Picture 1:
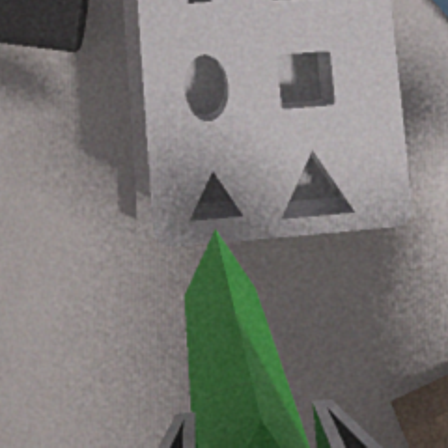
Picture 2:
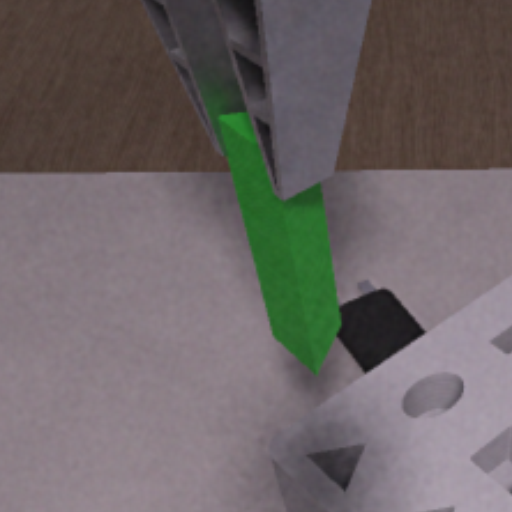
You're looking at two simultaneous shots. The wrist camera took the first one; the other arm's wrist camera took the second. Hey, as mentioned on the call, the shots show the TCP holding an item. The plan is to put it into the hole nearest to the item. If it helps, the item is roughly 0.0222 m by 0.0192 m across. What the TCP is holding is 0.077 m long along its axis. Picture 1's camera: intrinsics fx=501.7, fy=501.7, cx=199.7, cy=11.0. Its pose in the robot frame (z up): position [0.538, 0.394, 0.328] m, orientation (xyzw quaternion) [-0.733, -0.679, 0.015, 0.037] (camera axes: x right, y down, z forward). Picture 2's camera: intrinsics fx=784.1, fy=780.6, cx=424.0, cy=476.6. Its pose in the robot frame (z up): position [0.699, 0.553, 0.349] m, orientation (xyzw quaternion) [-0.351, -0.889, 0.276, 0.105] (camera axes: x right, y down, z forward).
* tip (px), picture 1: [218, 270]
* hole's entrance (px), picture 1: [215, 202]
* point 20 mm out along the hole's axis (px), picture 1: [218, 218]
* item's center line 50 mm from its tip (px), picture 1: [241, 382]
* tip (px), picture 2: [310, 345]
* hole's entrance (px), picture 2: [339, 463]
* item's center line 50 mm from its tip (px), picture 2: [285, 219]
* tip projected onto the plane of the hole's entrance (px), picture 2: [331, 460]
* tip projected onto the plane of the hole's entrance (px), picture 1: [208, 206]

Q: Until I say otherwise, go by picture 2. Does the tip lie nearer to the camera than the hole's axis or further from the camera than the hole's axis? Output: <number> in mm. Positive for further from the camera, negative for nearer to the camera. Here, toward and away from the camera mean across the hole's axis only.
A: 1.8

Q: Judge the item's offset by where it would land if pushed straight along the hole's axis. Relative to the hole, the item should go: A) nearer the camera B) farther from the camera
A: A

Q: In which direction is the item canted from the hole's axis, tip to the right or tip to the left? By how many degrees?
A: right, 1 degree

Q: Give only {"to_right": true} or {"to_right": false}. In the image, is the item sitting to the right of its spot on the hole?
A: {"to_right": false}

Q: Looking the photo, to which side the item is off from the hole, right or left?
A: Left

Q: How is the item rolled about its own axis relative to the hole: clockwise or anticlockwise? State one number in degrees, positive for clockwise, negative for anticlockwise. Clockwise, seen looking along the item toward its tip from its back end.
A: 0

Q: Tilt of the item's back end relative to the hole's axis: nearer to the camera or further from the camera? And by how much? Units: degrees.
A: nearer, 2 degrees

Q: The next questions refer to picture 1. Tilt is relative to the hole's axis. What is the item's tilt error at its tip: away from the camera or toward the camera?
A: The tip is off by 2° toward the camera.

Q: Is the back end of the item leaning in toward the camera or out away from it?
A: away
